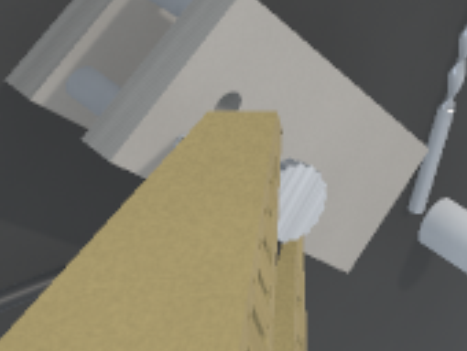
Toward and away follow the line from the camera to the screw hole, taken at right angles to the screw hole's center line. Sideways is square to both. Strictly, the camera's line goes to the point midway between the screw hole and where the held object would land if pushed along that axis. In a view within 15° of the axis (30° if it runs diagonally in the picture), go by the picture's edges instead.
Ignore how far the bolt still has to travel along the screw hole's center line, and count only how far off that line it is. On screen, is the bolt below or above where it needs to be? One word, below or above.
below
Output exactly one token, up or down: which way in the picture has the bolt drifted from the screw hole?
down
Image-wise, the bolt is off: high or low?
Low
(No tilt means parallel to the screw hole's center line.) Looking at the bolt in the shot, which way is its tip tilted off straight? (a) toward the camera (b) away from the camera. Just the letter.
b
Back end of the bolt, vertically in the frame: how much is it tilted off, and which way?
4°, up
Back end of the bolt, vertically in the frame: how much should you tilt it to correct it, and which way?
4°, down
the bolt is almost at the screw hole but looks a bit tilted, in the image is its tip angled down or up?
its tip is angled down.
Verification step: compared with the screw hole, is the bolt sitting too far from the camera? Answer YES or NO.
NO
